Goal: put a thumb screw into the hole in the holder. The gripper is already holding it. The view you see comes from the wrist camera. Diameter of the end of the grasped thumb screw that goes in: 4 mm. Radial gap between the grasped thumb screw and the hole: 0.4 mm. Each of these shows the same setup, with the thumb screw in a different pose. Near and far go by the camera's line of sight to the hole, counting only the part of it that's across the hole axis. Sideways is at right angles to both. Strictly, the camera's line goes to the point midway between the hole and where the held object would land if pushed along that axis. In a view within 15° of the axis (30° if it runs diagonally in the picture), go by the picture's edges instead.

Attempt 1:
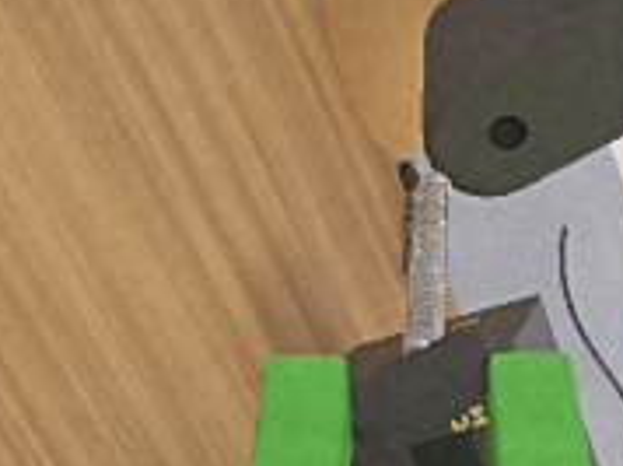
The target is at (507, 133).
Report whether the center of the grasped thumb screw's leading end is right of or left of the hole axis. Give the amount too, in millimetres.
left, 8.9 mm
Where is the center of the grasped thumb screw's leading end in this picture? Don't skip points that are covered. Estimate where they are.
(434, 186)
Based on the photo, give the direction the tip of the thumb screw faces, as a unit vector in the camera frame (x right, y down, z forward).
[0.06, -0.58, 0.81]
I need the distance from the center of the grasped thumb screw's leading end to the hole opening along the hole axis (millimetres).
8.5 mm

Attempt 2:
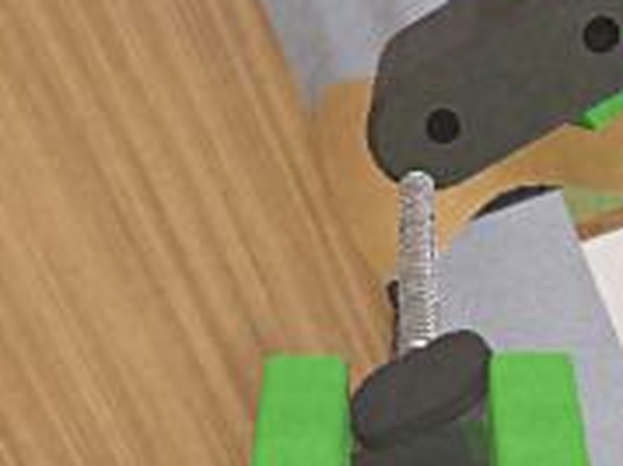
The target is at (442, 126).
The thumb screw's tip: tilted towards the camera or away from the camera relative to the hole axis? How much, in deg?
towards, 9°
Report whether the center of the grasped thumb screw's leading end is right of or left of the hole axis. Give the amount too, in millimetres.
left, 2.9 mm
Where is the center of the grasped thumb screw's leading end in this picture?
(416, 185)
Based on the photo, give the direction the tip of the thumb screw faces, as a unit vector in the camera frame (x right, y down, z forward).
[0.00, -0.58, 0.81]
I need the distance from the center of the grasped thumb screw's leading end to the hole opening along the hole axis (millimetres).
23.2 mm

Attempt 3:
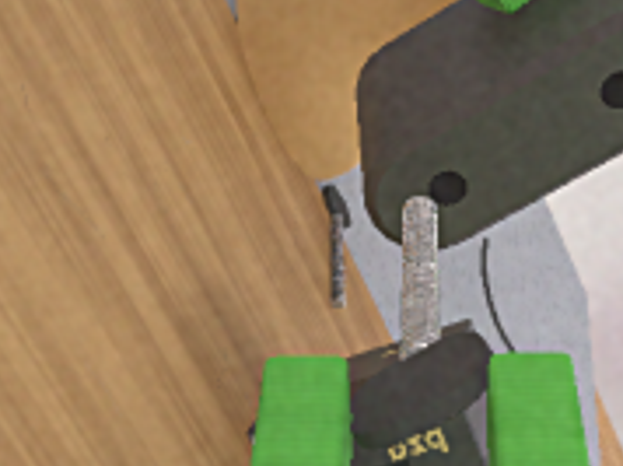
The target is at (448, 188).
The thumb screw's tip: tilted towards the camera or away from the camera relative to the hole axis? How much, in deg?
away, 5°
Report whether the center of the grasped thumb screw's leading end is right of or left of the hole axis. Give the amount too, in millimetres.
left, 3.7 mm
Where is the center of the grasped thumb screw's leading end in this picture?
(419, 210)
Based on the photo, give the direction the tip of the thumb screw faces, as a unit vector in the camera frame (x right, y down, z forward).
[0.01, -0.51, 0.86]
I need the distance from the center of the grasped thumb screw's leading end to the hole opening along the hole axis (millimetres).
5.0 mm

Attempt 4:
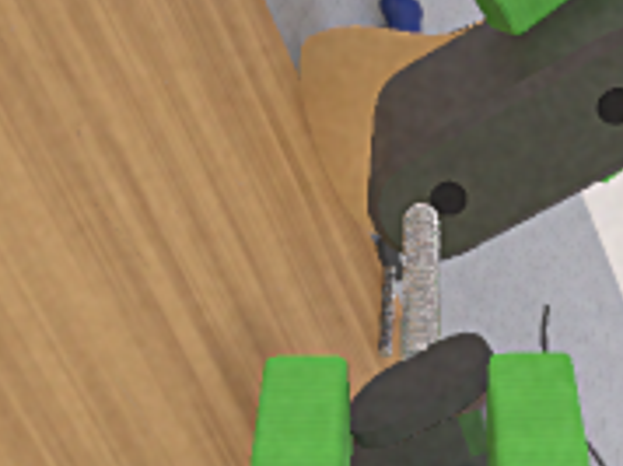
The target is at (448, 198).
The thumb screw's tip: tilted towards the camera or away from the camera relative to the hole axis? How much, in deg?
away, 2°
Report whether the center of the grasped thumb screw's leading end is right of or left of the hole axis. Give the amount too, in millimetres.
left, 3.3 mm
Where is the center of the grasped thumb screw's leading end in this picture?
(421, 218)
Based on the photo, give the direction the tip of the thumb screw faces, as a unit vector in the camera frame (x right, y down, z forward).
[0.02, -0.49, 0.87]
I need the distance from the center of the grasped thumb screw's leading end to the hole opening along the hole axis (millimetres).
9.4 mm

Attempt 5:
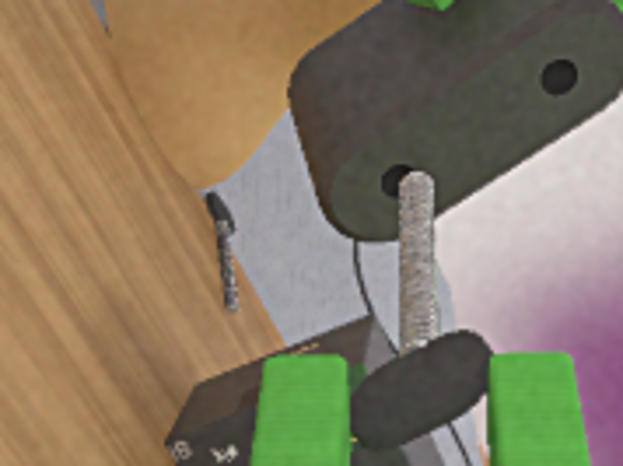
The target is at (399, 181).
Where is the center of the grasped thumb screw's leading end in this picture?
(416, 185)
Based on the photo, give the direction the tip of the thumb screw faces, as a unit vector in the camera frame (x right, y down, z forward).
[0.00, -0.58, 0.81]
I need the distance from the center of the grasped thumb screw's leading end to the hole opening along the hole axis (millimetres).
11.2 mm

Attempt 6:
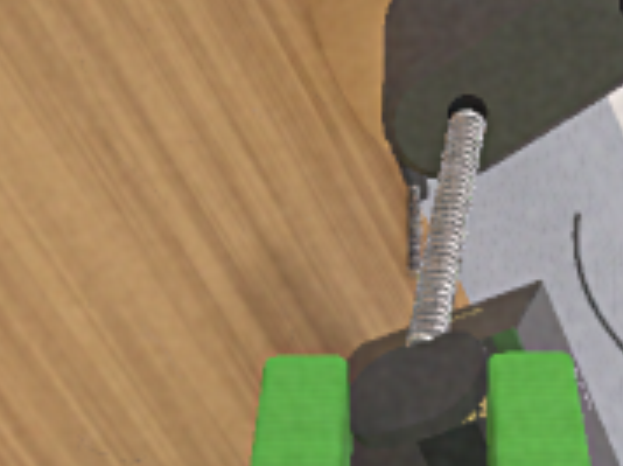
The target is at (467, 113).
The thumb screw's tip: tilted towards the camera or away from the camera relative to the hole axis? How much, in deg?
towards, 12°
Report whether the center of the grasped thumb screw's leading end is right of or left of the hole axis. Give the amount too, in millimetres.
left, 0.1 mm
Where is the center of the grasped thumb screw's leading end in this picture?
(467, 123)
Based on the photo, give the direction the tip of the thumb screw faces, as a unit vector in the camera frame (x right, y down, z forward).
[0.15, -0.73, 0.66]
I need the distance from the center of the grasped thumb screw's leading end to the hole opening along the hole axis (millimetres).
8.4 mm

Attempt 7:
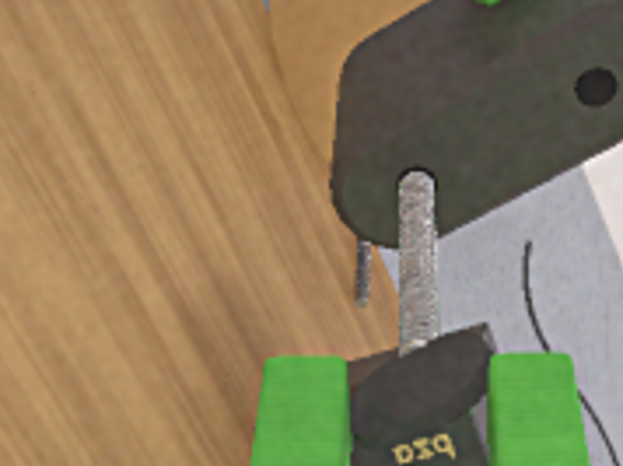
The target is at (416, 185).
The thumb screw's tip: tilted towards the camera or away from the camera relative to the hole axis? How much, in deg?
0°
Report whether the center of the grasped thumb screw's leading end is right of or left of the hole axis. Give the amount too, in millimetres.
0.0 mm
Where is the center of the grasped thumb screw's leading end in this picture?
(416, 185)
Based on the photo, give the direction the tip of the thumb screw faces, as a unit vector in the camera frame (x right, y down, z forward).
[0.00, -0.58, 0.81]
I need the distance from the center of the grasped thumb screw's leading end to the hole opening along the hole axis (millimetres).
0.1 mm

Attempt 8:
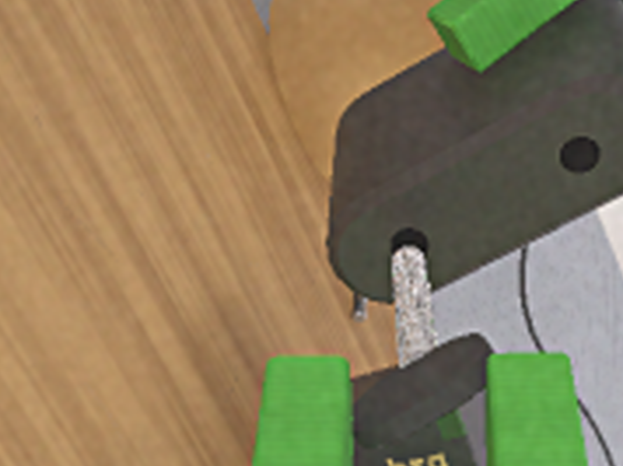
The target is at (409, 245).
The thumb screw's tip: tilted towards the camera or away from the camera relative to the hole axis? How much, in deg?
away, 14°
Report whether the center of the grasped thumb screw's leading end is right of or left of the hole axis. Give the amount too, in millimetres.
left, 0.1 mm
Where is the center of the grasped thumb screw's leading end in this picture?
(408, 261)
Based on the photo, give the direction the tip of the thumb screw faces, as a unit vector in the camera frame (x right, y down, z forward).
[-0.02, -0.37, 0.93]
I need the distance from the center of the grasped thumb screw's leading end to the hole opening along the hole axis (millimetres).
3.8 mm
